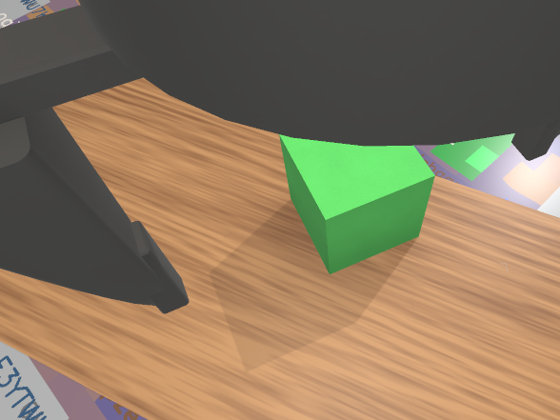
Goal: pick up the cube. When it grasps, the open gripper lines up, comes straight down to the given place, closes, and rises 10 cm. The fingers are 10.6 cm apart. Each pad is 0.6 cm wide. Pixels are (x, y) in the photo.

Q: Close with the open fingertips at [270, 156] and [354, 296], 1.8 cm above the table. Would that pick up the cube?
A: Yes.
